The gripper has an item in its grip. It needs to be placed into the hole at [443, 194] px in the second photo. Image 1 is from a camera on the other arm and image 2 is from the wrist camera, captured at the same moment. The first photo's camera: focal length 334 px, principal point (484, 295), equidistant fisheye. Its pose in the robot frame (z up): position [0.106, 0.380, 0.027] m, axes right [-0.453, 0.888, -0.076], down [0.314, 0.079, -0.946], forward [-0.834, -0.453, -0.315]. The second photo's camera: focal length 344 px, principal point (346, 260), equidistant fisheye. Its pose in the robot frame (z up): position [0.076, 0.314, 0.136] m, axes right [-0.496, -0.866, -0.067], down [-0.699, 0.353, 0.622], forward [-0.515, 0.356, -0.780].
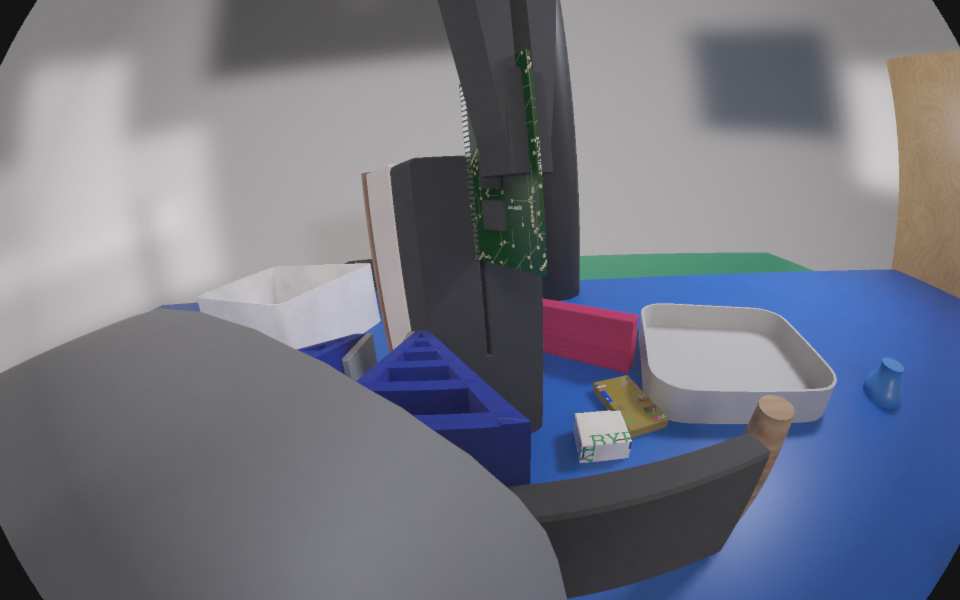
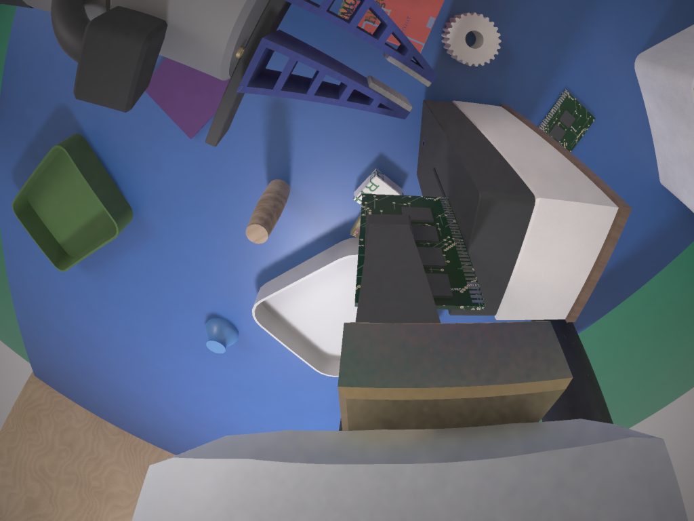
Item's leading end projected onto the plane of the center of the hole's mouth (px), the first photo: (468, 170)
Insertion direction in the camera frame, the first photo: [-0.55, -0.22, 0.80]
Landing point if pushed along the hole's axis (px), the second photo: (464, 242)

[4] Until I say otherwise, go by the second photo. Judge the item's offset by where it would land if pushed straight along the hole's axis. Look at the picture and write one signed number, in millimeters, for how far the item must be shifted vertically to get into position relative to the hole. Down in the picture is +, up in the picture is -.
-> -19.0 mm
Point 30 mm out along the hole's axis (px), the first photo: (534, 297)

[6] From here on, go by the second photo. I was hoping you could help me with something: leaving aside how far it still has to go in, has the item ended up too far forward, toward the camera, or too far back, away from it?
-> forward

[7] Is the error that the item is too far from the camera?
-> No
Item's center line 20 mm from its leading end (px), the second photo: (410, 239)
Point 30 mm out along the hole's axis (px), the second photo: (380, 191)

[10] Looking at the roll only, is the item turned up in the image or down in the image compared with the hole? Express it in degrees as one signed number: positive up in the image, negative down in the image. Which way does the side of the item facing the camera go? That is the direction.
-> 1

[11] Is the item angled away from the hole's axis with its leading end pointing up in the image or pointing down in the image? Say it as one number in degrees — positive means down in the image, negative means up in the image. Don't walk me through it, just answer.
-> 0

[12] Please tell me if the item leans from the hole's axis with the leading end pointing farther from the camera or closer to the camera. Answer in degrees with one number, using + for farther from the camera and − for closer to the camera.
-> 0
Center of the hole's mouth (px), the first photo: (484, 280)
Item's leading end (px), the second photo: (463, 242)
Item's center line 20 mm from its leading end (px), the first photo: (500, 165)
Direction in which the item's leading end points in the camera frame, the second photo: [1.00, 0.04, -0.06]
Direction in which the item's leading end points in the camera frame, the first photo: [-0.55, -0.22, 0.80]
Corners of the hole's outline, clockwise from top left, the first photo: (475, 197), (479, 196), (491, 352), (488, 353)
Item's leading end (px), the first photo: (468, 170)
